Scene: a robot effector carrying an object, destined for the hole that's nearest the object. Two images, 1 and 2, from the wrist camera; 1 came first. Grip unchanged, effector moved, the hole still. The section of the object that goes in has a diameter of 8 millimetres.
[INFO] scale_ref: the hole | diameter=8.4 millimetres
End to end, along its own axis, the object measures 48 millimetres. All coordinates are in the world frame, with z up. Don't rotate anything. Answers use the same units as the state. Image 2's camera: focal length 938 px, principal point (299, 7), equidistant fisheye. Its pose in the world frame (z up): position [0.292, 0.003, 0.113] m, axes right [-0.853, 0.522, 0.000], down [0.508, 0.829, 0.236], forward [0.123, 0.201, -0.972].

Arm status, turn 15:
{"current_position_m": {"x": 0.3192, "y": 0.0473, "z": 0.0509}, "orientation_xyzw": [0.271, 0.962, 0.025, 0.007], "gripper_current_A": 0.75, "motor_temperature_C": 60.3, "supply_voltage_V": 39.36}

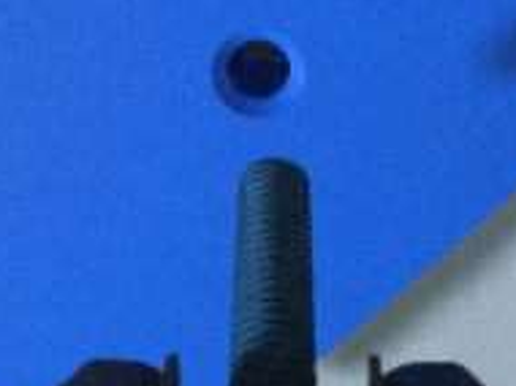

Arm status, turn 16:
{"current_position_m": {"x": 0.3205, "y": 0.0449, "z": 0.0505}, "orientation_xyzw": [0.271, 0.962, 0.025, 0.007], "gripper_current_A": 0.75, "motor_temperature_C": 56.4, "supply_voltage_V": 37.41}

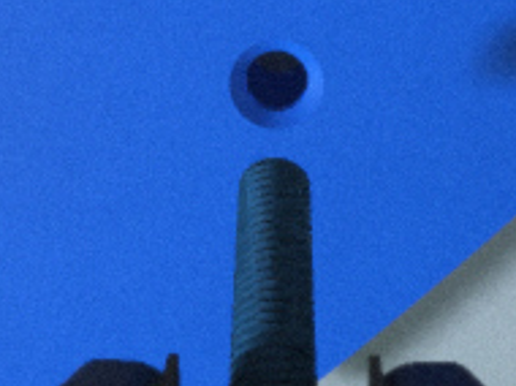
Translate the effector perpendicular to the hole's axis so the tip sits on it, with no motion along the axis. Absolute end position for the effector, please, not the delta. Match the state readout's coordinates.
{"x": 0.3181, "y": 0.0407, "z": 0.0505}
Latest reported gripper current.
0.75 A
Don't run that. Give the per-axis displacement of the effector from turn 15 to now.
{"x": 0.0013, "y": -0.0024, "z": -0.0004}
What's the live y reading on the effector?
0.0449 m
